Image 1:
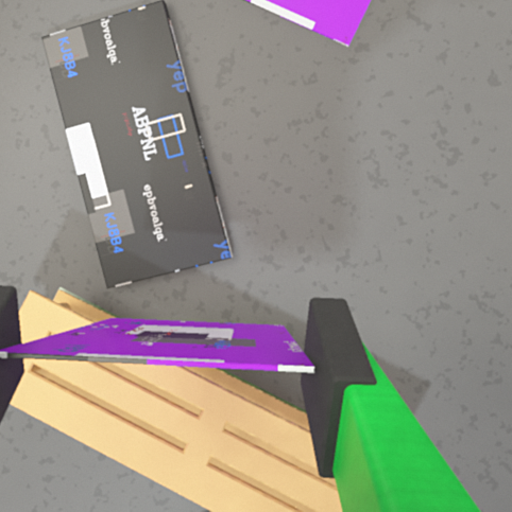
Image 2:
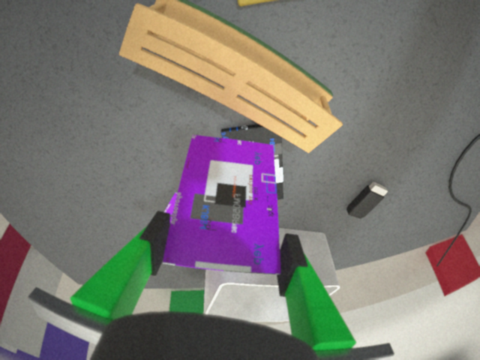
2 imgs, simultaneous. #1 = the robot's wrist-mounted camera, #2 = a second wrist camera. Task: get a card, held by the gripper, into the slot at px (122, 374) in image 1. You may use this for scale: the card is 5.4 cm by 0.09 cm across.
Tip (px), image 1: [196, 322]
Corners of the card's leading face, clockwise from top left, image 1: [115, 318], [278, 325], [278, 327], [115, 320]
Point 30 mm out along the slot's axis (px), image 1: [104, 390]
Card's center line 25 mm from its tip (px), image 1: [188, 329]
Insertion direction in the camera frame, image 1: [0.03, 0.17, 0.98]
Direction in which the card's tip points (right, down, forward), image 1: [0.07, 0.16, 0.99]
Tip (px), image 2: [233, 139]
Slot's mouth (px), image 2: [273, 117]
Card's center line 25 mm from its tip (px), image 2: [230, 168]
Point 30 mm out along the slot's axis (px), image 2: [274, 150]
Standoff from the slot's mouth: 8.1 mm
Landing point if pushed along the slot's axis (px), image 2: [234, 131]
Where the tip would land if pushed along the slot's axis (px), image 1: [197, 321]
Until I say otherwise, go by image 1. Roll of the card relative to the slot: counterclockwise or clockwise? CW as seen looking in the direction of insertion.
Counterclockwise
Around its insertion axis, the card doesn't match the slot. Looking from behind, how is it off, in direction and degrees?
Counter-clockwise by 24°
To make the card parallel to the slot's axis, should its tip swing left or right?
Left
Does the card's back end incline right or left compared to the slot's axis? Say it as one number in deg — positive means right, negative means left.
-2
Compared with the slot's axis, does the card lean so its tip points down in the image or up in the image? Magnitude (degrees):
1° up
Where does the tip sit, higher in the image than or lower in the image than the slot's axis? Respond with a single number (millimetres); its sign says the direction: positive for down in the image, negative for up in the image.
-16.6
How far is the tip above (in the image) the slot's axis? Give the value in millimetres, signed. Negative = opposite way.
+16.6
